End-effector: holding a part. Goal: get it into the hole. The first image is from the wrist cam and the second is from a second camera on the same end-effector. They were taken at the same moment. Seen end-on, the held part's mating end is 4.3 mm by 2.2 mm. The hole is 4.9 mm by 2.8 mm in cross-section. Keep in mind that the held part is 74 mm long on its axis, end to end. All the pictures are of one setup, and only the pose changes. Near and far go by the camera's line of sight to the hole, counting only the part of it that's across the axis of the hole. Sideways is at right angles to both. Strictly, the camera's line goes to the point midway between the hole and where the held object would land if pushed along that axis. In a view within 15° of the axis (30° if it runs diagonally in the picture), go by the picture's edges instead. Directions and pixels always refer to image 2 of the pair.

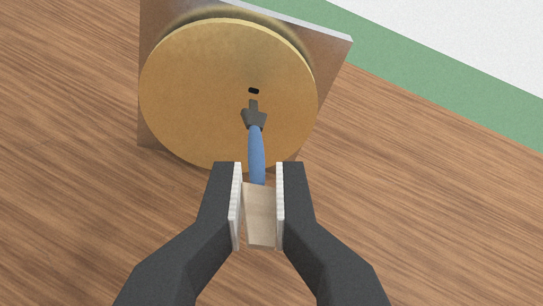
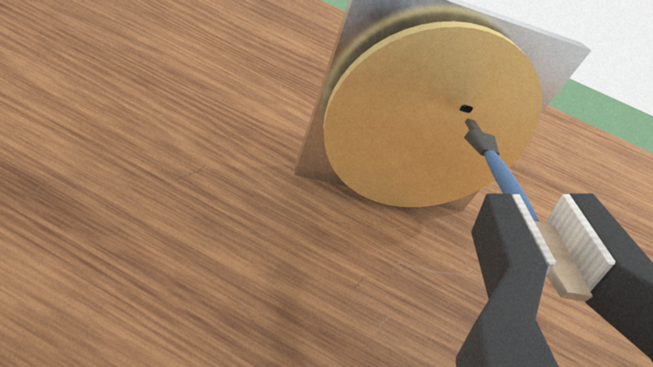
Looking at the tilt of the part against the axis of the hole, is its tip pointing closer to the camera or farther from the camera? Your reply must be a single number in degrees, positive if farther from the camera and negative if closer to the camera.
-2.9
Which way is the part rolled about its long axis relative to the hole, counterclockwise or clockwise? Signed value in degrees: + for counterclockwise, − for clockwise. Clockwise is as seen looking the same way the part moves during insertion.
-3.2
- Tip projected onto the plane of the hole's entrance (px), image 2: [465, 112]
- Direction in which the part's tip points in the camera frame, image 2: [-0.07, -0.69, 0.72]
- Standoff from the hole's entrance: 6.8 mm

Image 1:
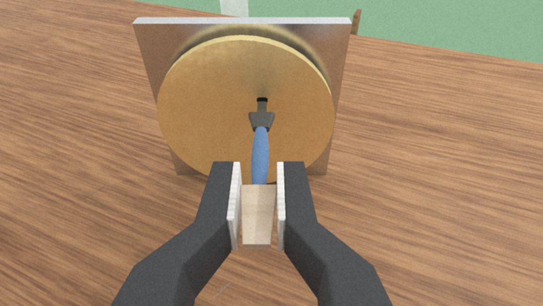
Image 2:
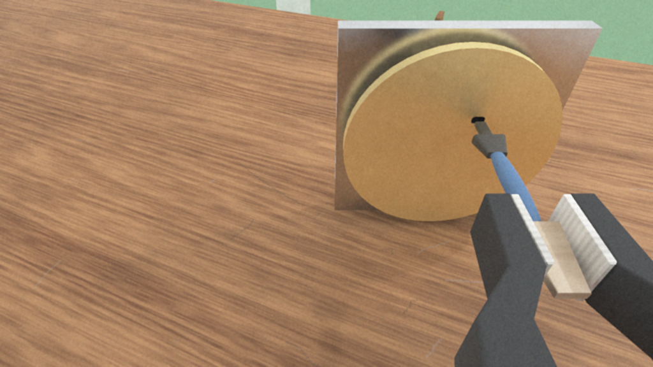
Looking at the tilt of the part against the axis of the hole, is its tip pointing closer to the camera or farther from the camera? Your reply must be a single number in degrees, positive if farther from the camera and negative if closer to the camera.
0.0
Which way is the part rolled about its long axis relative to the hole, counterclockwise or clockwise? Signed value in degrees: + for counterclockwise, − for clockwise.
0.0
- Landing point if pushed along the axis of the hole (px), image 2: [478, 120]
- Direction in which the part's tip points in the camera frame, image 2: [0.00, -0.68, 0.74]
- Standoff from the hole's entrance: 2.6 mm

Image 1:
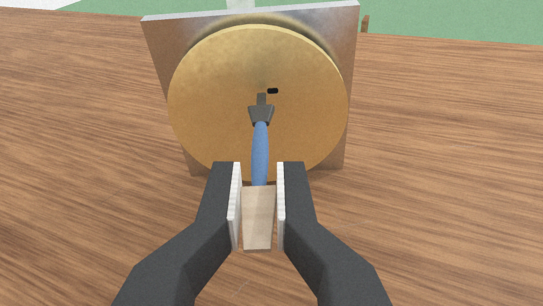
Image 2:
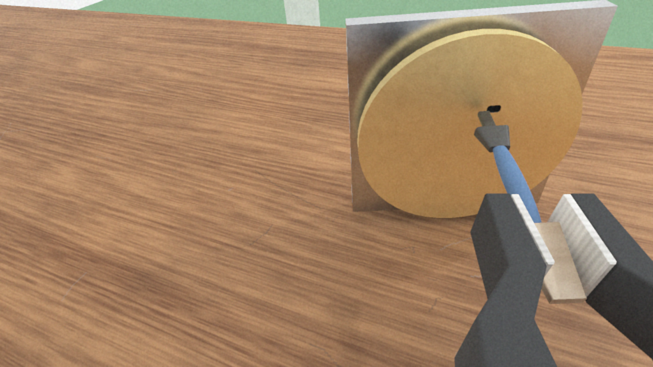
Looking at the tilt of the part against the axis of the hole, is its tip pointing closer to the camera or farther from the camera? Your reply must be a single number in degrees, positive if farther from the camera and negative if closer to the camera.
-6.3
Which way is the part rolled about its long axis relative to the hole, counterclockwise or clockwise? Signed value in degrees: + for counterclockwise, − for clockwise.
0.6
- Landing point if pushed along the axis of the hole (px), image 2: [480, 109]
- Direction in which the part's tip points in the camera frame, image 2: [0.00, -0.75, 0.66]
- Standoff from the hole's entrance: 3.2 mm

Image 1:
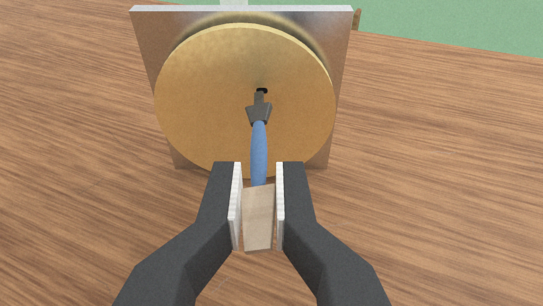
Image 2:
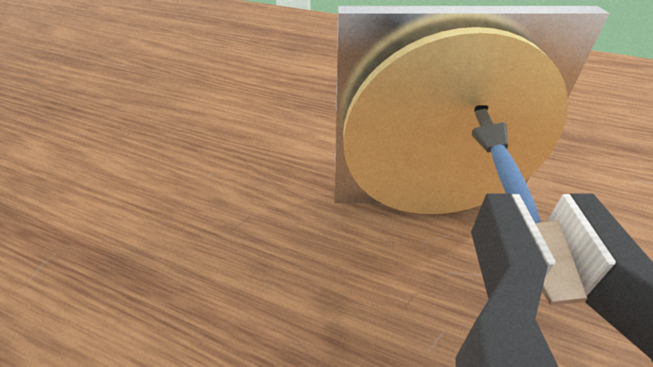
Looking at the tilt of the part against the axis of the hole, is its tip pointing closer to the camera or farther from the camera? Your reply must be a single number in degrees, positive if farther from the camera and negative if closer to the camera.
-6.1
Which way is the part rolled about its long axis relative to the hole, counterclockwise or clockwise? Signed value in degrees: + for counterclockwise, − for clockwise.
13.8
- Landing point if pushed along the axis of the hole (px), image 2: [478, 107]
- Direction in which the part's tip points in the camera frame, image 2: [-0.02, -0.76, 0.65]
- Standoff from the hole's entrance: 3.0 mm
